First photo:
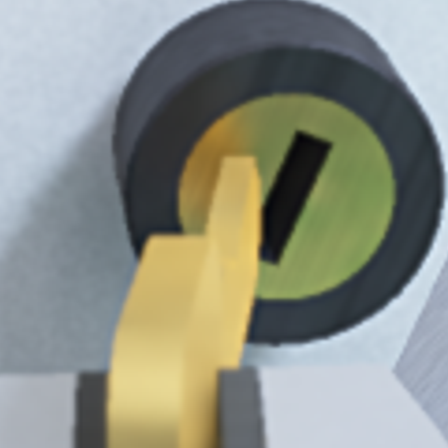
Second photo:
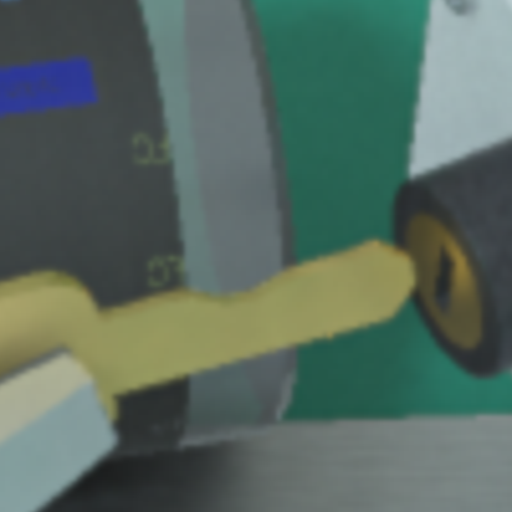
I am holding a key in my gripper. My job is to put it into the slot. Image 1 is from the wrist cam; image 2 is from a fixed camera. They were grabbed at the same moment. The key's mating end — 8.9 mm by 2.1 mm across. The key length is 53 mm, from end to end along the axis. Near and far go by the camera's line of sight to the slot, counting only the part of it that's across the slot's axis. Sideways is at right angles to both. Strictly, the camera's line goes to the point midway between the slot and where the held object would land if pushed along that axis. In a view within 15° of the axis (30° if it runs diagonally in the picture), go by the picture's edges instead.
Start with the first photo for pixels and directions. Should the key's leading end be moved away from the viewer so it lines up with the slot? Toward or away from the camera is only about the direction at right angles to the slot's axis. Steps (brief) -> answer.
The first photo: tip at (243, 198), slot at (287, 198)
The second photo: tip at (410, 268), slot at (444, 280)
Let g be the gap along the axis, d the offset away from the first photo's camera, and s the offset to the right in the first photo
s ≈ -2.7 mm
In the first photo it looks -1.1 mm out along the axis: 0.35 g + 0.93 d + 0.02 s = -1.1
In the second photo it looks 2.8 mm out along the axis: 0.93 g + 0.09 d - 0.36 s = 2.8
Solving: g = 2.2 mm, d = -1.9 mm
Final answer: yes
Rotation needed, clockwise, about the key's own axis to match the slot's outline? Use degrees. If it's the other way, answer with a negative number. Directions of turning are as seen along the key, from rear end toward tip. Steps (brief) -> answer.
Across its tip, its midline runs from (228, 198) to (259, 198)
Matched to the slot, that would run from (229, 192) to (257, 204)
So it's rolled about 25° anticlockwise
Final answer: 25
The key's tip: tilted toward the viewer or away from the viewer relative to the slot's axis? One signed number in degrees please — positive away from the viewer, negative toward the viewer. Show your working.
Tip at (243, 198)
30 mm back along its center line: (200, 369)
If it were straight, that would be at (309, 379)
The difference has a component of 43.7 px toward the viewer
At about 16.84 px/mm, that's 43.7 / 16.84 = 2.6 mm
Its rear end leans asin(2.6 / 30) = 5° that way, so its tip points away from the viewer
Final answer: 5
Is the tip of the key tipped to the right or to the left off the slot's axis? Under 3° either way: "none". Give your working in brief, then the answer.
Tip at (243, 198)
30 mm back along its center line: (200, 369)
If it were straight, that would be at (309, 379)
The difference has a component of 97.6 px to the left
At about 18.46 px/mm, that's 97.6 / 18.46 = 5.3 mm
Its rear end leans asin(5.3 / 30) = 10° that way, so its tip points to the right
Final answer: right
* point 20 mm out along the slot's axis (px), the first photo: (332, 307)
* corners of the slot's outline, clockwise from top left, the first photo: (296, 128), (334, 143), (277, 266), (240, 252)
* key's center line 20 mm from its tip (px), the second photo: (226, 319)
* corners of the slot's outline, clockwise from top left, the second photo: (441, 242), (455, 261), (447, 318), (433, 299)
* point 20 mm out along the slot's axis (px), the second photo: (276, 351)
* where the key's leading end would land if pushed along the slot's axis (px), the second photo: (427, 261)
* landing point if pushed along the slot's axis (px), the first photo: (240, 188)
